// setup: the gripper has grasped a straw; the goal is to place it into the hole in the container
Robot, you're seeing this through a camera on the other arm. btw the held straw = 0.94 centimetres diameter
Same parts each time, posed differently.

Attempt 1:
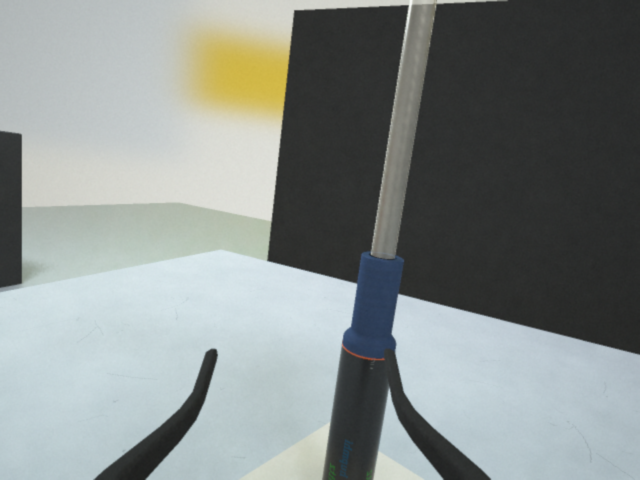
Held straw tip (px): (382, 256)

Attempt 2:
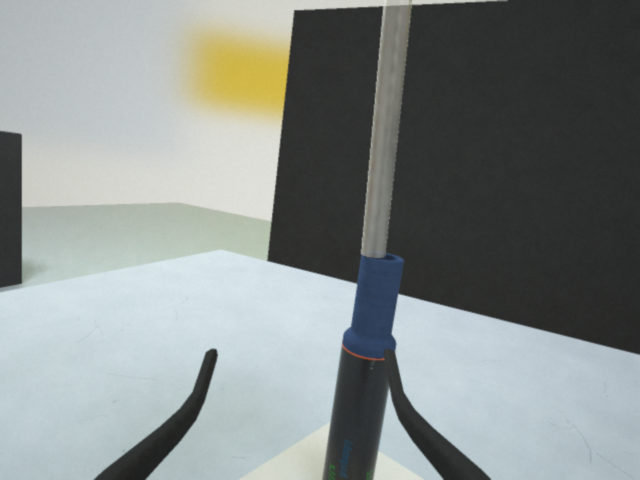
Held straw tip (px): (373, 254)

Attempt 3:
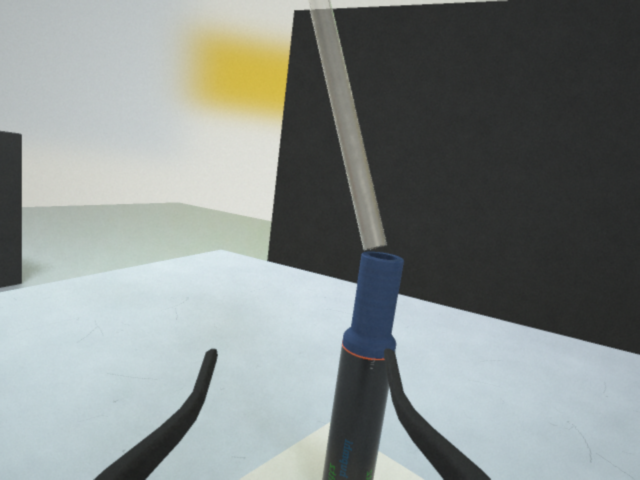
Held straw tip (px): (375, 247)

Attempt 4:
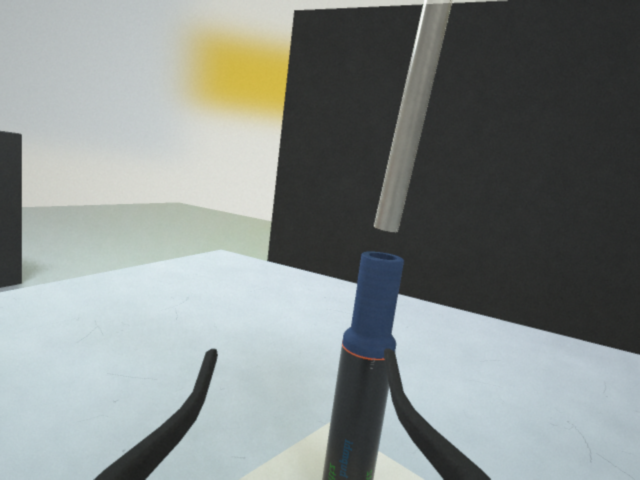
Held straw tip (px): (385, 229)

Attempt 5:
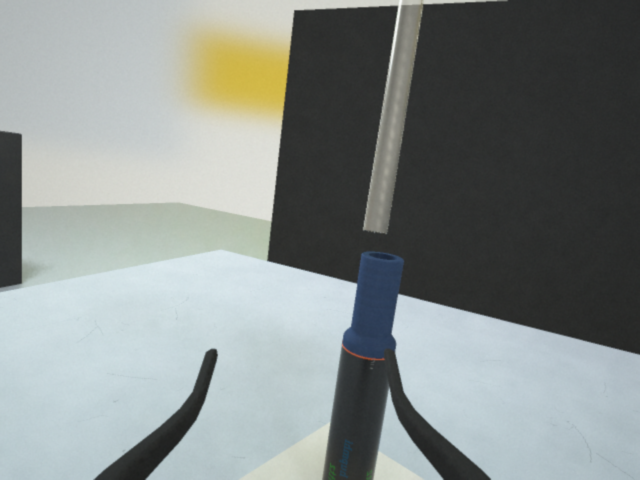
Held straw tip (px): (375, 231)

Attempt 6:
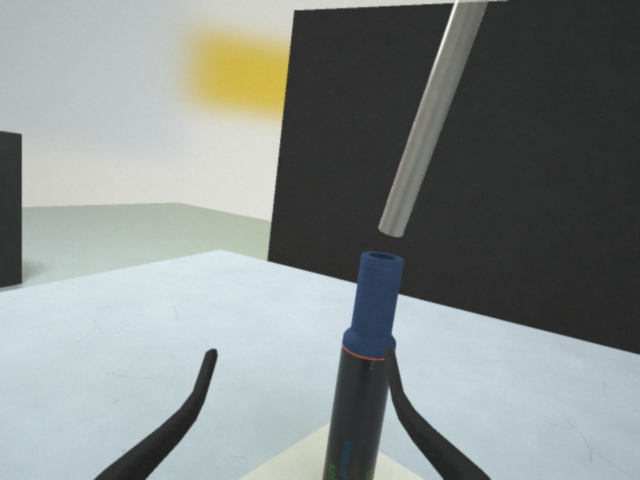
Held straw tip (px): (390, 231)
